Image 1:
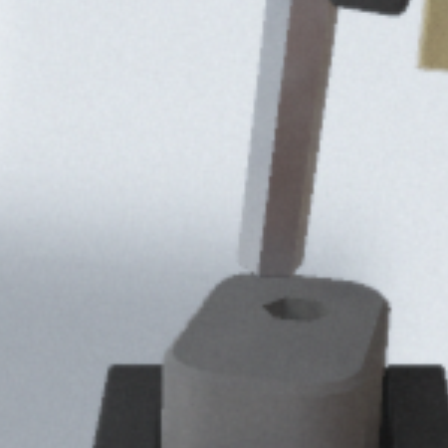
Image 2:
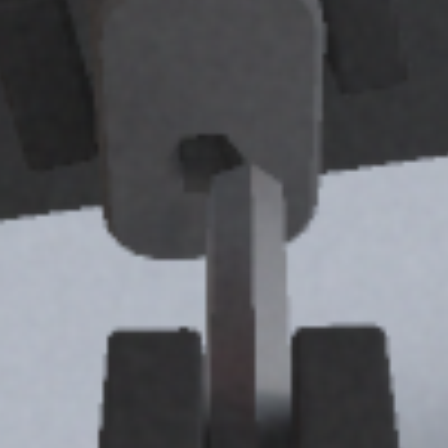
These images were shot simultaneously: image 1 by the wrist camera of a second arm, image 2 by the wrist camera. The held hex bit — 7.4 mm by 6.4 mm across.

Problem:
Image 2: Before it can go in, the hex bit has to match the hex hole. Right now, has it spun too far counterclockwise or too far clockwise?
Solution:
counterclockwise
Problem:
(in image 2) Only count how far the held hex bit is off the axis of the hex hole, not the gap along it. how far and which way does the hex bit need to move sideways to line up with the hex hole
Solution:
3 mm left
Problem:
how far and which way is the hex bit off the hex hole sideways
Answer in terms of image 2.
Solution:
3 mm right
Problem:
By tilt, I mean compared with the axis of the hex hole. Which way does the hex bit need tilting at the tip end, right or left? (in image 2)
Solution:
Left
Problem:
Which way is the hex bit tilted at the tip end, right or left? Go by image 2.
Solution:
Right
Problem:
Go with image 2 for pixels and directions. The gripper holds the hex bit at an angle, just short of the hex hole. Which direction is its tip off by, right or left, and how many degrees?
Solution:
Right, 5 degrees
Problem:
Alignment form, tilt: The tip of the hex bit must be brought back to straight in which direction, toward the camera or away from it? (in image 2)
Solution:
The tip must be brought back 7° toward the camera.
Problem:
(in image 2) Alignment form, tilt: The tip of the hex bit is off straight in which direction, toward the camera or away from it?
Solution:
The tip is off straight by 7° away from the camera.
